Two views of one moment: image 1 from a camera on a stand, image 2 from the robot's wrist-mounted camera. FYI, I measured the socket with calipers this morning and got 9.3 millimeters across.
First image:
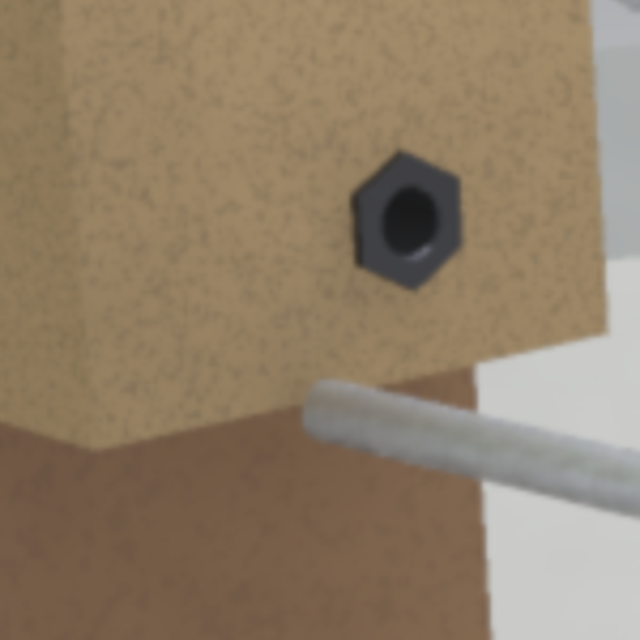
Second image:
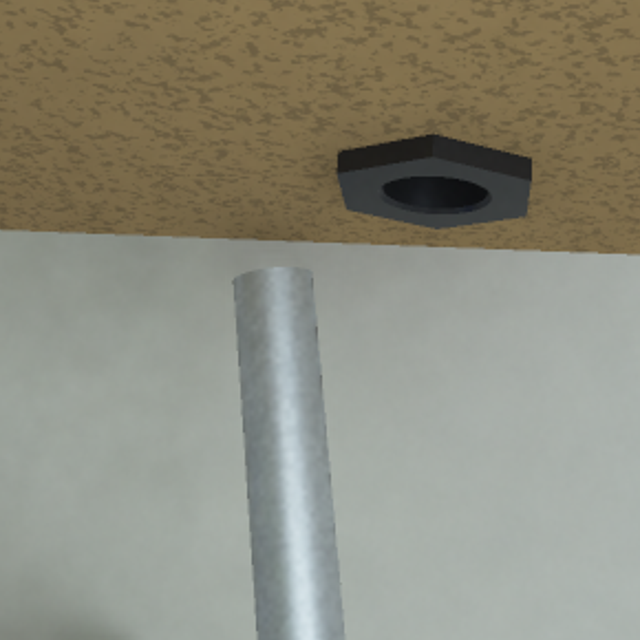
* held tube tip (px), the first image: (324, 409)
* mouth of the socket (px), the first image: (411, 221)
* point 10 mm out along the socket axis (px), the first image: (456, 231)
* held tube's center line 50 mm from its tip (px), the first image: (604, 476)
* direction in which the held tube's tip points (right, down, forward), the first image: [-0.66, -0.15, 0.73]
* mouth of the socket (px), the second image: (435, 196)
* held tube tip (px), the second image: (273, 277)
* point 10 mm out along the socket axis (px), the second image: (429, 306)
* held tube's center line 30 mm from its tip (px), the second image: (296, 579)
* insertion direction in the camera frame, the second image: [0.05, -0.92, 0.39]
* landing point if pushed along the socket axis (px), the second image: (274, 260)
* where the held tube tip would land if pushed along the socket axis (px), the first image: (316, 407)
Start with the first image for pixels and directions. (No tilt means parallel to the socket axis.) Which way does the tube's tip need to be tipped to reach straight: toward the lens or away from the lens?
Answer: Away from the lens, by 10.0°.
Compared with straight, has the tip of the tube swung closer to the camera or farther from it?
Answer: closer
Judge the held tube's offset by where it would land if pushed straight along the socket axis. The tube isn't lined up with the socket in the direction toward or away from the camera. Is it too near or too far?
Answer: Too near
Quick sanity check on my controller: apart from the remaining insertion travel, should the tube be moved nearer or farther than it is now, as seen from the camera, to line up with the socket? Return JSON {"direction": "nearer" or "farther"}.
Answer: {"direction": "farther"}
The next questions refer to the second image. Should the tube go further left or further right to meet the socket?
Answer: right
